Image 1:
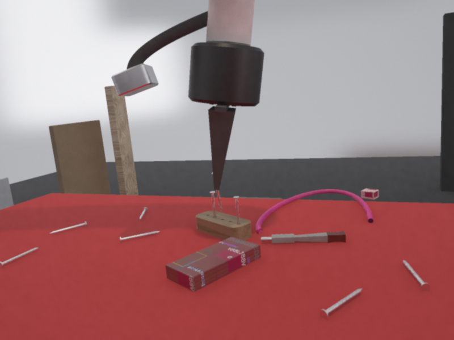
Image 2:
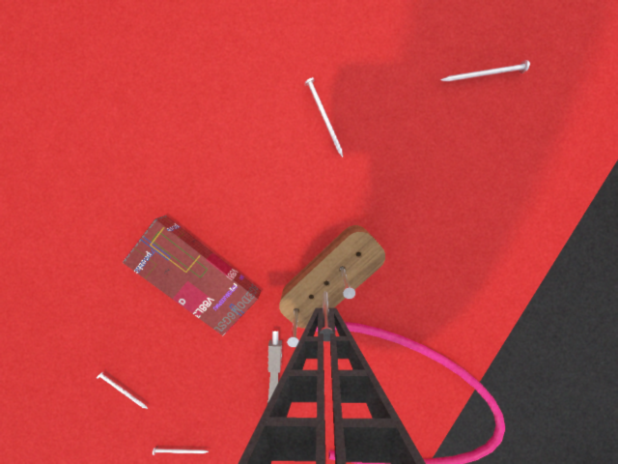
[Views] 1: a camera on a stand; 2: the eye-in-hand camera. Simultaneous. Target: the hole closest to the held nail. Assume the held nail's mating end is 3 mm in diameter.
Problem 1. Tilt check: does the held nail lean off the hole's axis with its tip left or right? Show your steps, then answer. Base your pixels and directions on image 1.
Tip at x=221, y=211
20 mm back along its center line: x=218, y=195
If it were straight, that would be at x=220, y=195
The difference has a component of 1.4 px left
At about 0.85 px/mm, that's 1.4 / 0.85 = 1.6 mm
Its tail end leans asin(1.6 / 20) = 5° that way, so its tip points right
Answer: right
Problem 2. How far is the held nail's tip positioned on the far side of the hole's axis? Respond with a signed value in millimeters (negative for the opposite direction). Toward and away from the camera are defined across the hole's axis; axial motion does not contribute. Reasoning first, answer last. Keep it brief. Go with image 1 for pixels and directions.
Image 1: tip at x=221, y=211, hole at x=222, y=219
Image 2: tip at x=325, y=290, hole at x=326, y=283
Let g be the gap along the axis, d the offset away from image 1's camera, and s the offset to the right in image 1
s ≈ -0.3 mm
In image 1 it looks 8.9 mm out along the axis: 0.95 g + 0.31 d = 8.9
In image 2 it looks -1.5 mm across the axis (right is positive): 1.0 d = -1.5
Solving: g = 9.9 mm, d = -1.5 mm
Answer: -1.5
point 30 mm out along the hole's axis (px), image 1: x=220, y=195
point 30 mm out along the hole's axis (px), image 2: x=329, y=308
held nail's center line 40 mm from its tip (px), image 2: x=326, y=324
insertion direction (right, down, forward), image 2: [0.01, -0.26, 0.97]
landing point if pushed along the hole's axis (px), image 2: x=324, y=283
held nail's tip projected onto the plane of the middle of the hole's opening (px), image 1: x=222, y=219
